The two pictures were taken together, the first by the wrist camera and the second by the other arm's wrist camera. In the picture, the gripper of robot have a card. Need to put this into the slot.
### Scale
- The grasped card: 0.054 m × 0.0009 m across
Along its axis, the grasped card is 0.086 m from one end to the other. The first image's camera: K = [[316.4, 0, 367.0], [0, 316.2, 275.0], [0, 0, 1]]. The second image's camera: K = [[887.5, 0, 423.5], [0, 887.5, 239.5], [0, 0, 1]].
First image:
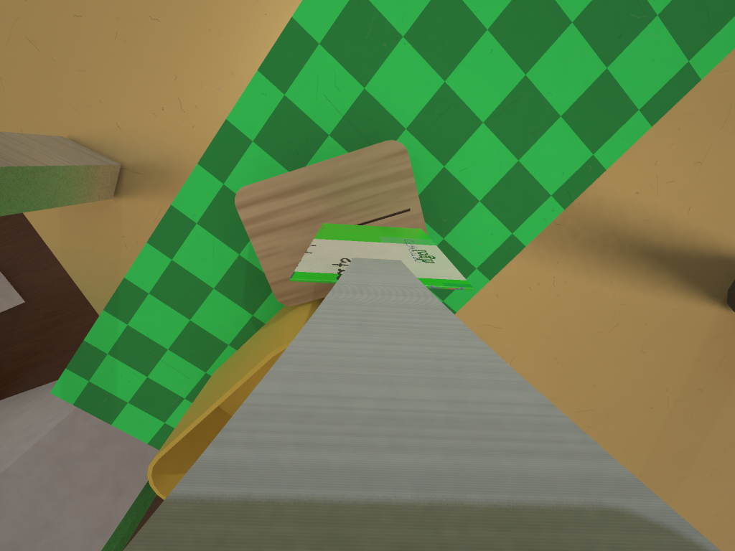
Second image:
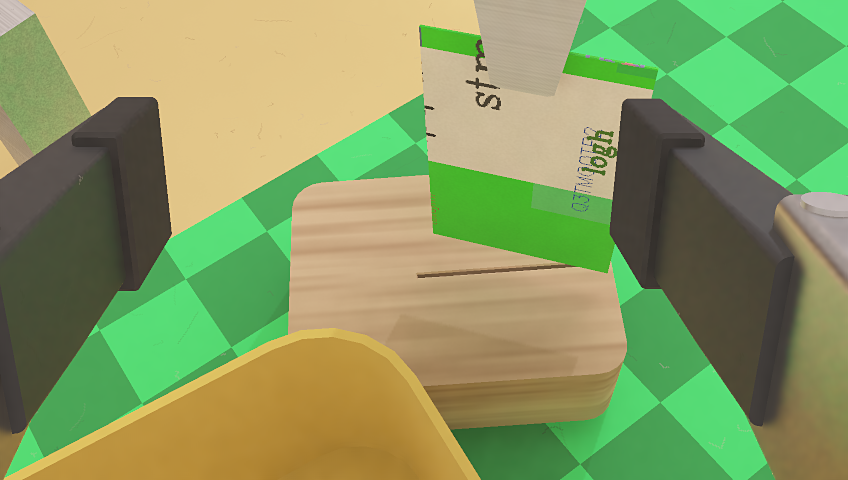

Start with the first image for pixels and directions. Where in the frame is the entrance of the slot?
[364, 223]
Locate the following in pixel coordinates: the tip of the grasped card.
[372, 226]
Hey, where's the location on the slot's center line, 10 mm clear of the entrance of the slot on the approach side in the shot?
[364, 227]
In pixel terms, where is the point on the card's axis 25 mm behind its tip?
[374, 237]
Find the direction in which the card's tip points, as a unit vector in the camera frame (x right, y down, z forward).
[-0.02, -0.34, 0.94]
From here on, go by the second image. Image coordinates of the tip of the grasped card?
[518, 252]
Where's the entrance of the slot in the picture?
[503, 269]
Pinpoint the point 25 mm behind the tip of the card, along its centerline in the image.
[522, 204]
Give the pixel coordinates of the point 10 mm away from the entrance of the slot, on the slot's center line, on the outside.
[504, 252]
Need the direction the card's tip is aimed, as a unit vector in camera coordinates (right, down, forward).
[0.05, 0.54, 0.84]
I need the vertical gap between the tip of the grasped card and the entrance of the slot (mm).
11.0
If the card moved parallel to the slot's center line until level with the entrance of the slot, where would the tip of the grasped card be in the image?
[517, 271]
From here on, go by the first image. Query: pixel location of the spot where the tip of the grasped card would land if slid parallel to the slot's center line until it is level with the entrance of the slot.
[372, 222]
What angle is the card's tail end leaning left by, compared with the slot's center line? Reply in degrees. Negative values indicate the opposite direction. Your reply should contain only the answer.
-0.1
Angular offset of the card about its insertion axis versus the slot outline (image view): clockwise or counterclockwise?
clockwise
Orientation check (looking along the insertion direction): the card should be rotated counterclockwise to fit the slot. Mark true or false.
True
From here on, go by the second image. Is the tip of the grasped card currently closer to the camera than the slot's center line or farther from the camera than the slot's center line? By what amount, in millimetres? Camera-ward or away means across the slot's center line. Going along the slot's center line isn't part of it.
0.2 mm closer
